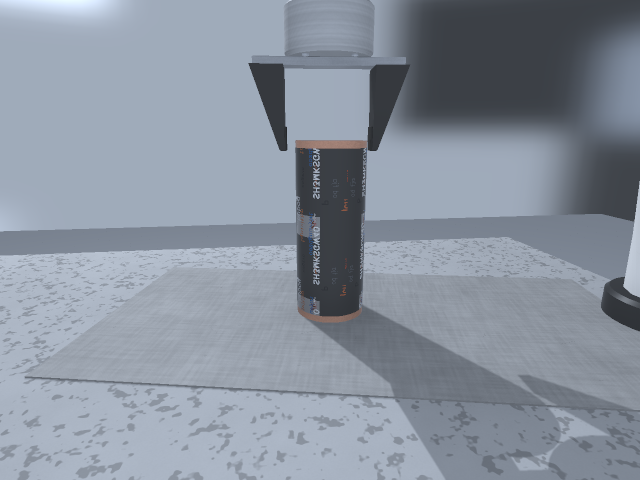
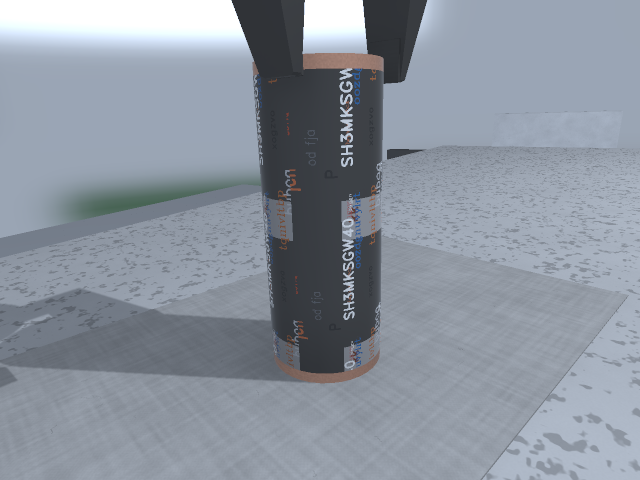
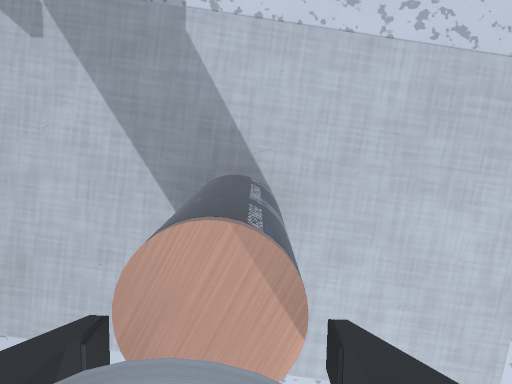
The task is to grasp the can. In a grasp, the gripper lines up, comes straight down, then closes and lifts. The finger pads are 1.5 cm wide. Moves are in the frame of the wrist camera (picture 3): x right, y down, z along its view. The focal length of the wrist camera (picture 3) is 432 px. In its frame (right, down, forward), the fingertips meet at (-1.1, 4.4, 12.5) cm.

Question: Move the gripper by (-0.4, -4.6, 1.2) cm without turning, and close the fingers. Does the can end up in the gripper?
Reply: No.
